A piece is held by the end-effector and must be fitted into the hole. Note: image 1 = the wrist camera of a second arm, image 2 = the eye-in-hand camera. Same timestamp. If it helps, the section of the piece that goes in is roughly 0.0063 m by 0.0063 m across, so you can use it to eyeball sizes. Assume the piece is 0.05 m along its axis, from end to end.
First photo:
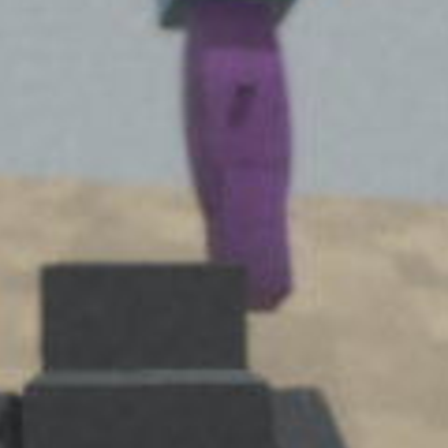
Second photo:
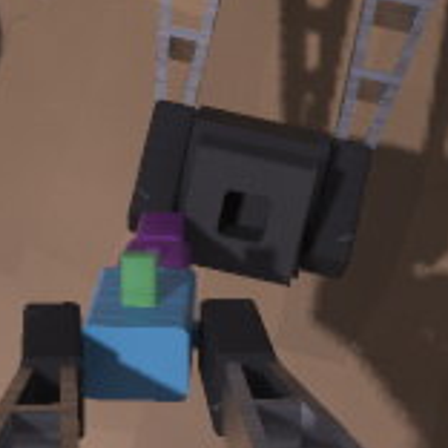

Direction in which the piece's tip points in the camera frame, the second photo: [0.09, -0.37, 0.92]
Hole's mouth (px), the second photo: (244, 217)
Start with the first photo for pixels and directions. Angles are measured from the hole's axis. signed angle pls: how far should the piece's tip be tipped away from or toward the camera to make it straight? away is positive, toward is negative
+2°
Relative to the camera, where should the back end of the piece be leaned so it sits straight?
Toward the camera
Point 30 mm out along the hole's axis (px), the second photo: (233, 276)
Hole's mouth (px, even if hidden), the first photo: (137, 291)
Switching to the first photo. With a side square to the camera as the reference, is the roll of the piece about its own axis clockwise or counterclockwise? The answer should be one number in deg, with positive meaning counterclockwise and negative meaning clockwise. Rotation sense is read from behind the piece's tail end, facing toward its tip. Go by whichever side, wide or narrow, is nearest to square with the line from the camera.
19
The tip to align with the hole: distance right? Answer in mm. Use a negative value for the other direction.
-10.0
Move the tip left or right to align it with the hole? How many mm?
Left, 10.0 mm
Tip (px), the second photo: (163, 234)
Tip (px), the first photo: (252, 302)
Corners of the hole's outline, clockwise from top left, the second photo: (226, 189), (272, 199), (261, 244), (215, 234)
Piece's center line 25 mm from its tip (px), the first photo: (230, 47)
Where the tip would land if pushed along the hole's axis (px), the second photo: (163, 233)
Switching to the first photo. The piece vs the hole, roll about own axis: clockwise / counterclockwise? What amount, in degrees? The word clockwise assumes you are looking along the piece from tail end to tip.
Counterclockwise, 12°
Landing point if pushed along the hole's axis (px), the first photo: (252, 306)
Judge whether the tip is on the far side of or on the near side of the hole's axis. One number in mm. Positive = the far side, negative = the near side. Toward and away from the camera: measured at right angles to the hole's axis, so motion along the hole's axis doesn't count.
5.7
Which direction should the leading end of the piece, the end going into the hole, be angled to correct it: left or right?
left
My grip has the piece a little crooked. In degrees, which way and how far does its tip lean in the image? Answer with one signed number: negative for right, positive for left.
-2°
